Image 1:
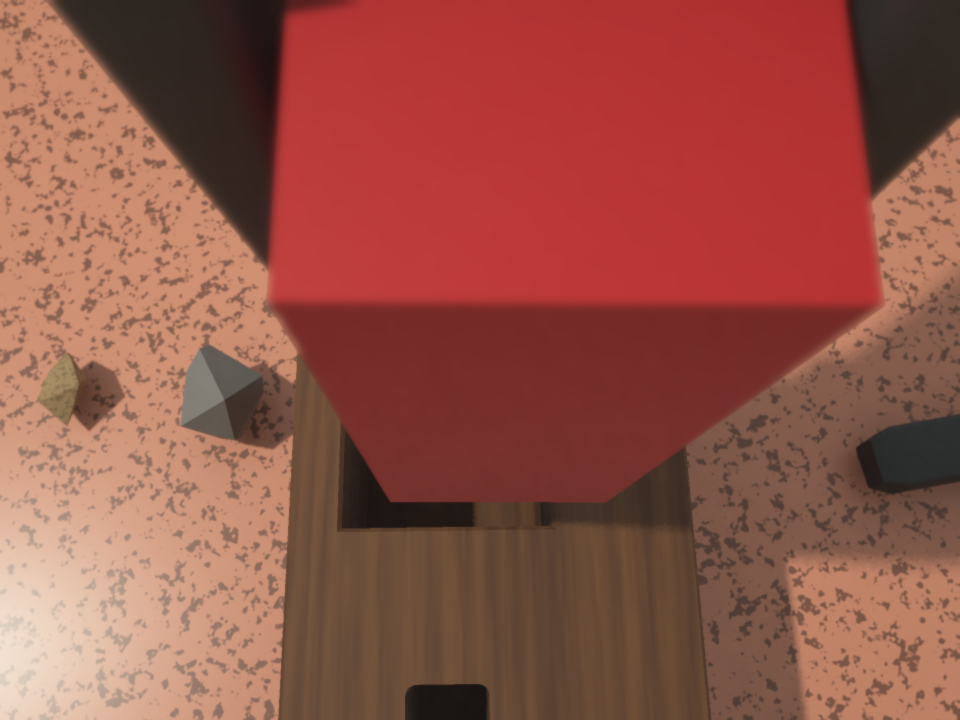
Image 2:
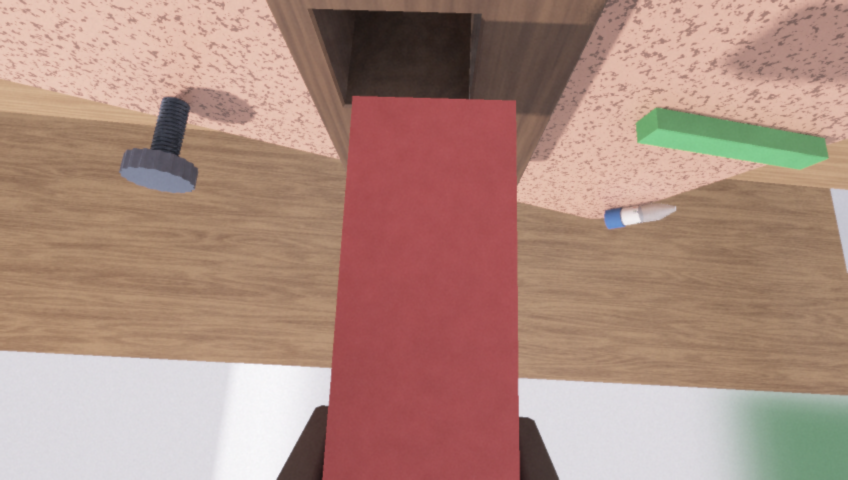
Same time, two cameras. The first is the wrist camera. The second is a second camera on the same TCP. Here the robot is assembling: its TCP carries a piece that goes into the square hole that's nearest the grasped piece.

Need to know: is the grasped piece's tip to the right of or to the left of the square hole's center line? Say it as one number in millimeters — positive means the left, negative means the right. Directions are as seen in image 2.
-10.3
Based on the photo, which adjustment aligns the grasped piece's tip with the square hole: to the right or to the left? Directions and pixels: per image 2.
left
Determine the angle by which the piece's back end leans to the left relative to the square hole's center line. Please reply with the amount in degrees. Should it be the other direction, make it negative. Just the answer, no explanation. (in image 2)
-1
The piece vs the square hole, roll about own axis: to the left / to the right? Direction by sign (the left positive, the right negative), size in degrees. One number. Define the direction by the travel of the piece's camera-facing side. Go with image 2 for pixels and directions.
-1
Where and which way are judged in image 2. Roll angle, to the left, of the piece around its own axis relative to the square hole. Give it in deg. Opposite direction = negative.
-1
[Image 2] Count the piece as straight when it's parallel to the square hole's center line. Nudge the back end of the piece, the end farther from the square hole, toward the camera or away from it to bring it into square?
Toward the camera
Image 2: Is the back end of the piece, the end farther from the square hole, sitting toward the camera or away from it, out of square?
Away from it
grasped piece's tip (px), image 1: (497, 397)
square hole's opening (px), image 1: (446, 424)
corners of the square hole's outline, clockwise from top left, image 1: (347, 330), (543, 328), (551, 525), (341, 528)
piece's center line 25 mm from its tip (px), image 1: (504, 361)
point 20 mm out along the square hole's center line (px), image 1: (443, 397)
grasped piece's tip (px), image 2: (433, 134)
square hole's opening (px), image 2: (402, 68)
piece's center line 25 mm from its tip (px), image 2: (430, 219)
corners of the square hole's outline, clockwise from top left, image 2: (311, 11), (482, 16), (468, 111), (344, 106)
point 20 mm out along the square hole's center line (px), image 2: (397, 128)
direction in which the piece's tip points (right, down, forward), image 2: [0.04, -0.98, 0.21]
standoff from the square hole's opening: 21.3 mm
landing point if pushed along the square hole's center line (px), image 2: (436, 70)
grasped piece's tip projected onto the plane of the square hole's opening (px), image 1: (494, 425)
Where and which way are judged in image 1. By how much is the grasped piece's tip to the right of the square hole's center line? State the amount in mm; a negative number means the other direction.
10.3
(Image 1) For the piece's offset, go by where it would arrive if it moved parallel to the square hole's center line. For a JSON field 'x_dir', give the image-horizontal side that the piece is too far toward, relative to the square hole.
right
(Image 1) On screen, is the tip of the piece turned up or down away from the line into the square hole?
up
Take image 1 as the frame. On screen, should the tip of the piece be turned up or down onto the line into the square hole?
down
